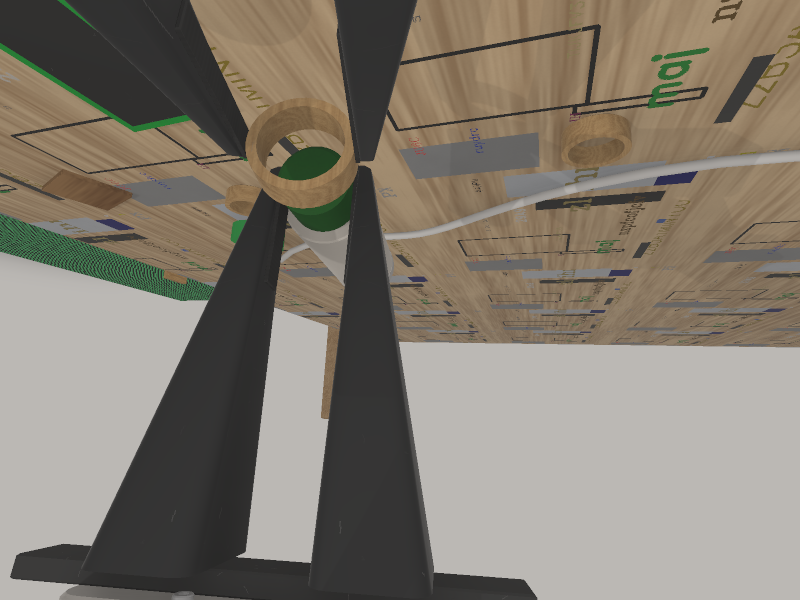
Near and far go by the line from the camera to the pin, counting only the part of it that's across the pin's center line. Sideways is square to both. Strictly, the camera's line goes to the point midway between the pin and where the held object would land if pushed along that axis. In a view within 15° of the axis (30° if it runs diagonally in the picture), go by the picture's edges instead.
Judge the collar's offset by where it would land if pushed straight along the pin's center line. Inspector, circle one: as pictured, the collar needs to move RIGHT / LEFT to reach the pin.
Left

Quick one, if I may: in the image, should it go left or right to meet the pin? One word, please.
left

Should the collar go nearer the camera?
Yes

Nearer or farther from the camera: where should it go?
nearer

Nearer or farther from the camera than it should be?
farther

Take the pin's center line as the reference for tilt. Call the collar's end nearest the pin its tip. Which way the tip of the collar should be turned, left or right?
It should be turned to the right.

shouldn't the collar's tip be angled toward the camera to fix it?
no

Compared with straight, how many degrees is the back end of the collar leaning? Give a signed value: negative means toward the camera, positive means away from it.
+3°

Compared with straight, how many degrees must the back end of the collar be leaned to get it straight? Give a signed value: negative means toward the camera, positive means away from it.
-3°
